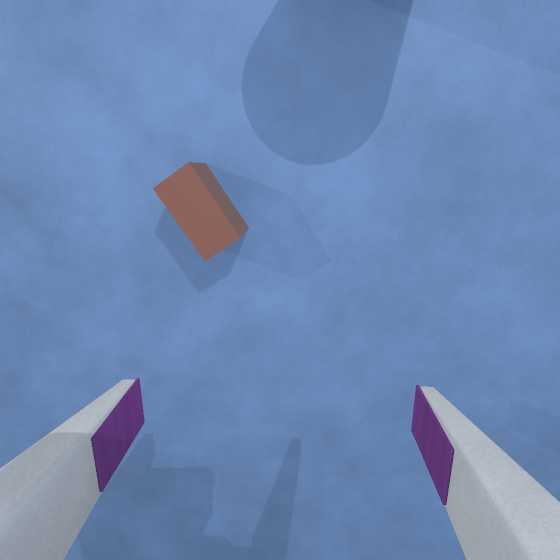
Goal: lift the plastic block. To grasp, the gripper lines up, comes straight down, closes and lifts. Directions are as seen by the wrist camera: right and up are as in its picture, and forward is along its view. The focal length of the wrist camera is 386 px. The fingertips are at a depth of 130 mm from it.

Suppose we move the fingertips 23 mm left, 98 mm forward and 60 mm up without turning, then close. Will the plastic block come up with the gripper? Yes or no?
No

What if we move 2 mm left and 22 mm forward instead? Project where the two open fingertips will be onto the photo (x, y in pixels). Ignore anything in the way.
[156, 383] and [388, 389]

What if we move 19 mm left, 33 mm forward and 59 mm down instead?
[125, 513] and [339, 522]

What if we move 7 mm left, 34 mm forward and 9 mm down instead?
[153, 396] and [367, 401]

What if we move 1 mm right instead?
[144, 400] and [415, 407]

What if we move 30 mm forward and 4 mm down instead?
[167, 388] and [387, 394]

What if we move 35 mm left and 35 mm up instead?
[38, 299] and [305, 303]

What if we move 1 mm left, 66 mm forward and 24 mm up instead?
[186, 314] and [366, 317]
